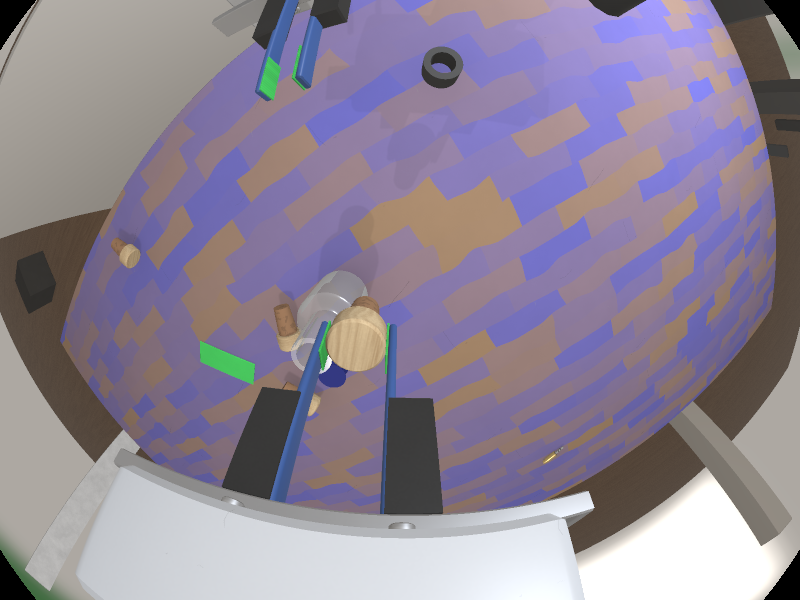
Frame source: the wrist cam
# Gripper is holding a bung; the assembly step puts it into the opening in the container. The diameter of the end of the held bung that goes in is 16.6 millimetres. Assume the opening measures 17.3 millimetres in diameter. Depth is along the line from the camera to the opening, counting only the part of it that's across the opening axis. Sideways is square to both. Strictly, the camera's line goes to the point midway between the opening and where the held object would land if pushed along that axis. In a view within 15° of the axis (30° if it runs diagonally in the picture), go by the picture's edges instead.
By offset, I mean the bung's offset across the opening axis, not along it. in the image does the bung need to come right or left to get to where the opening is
left

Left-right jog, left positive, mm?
16.6 mm

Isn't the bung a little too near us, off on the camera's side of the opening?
Yes
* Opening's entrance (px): [311, 356]
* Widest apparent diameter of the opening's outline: 31 px
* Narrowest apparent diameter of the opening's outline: 25 px
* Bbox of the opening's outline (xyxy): [296, 343, 326, 369]
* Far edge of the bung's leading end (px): [360, 320]
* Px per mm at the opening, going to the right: 1.8
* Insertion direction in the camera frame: [0.00, -0.36, 0.93]
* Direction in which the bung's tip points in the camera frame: [0.00, -0.36, 0.93]
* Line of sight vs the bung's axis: 24 deg
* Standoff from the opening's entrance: 0.2 mm
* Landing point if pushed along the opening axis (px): [365, 308]
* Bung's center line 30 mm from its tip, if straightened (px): [357, 338]
